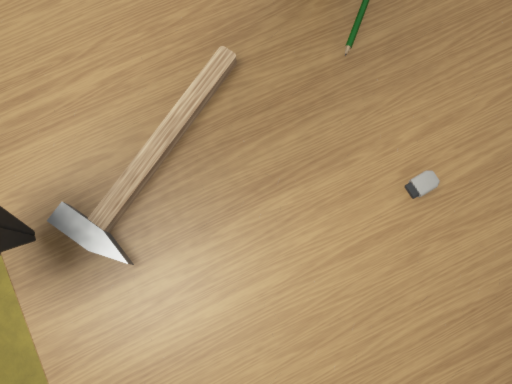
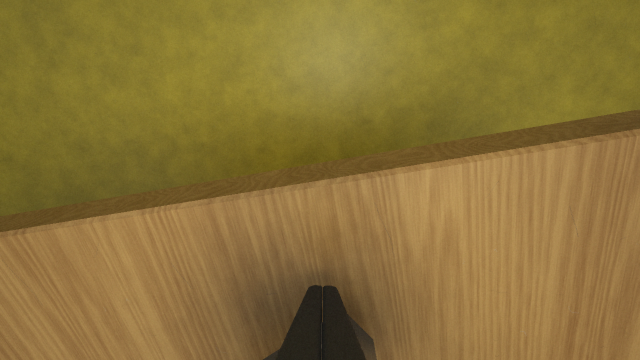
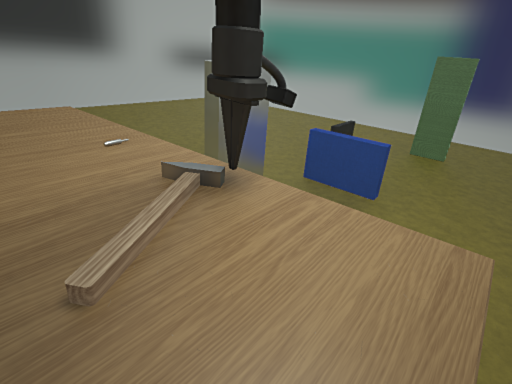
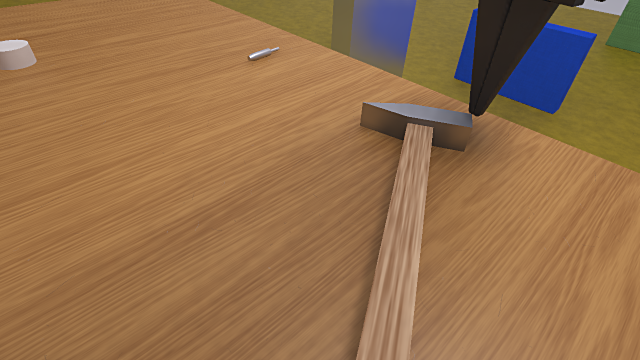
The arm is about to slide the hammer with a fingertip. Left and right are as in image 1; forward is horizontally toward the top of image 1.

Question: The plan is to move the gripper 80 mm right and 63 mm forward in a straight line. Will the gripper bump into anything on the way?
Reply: Yes.
